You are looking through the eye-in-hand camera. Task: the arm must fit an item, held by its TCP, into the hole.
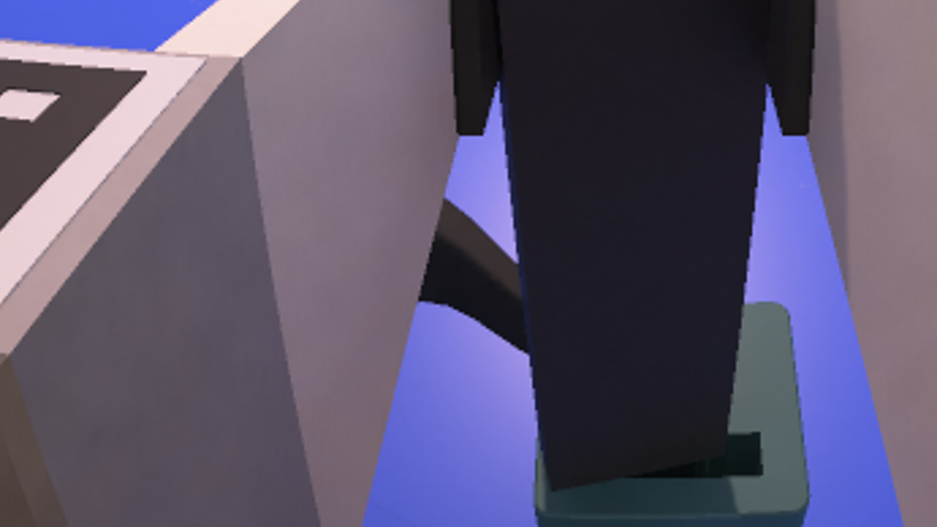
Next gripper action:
Roll the item 14° clockwise, as seen from its back end. Move the item 0.0073 m right. Then push it straight in.
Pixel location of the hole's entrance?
(669, 403)
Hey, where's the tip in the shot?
(617, 403)
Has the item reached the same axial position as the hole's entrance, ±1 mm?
Yes
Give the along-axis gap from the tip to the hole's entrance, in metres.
0.0001 m
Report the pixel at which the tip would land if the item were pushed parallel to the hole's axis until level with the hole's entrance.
(617, 404)
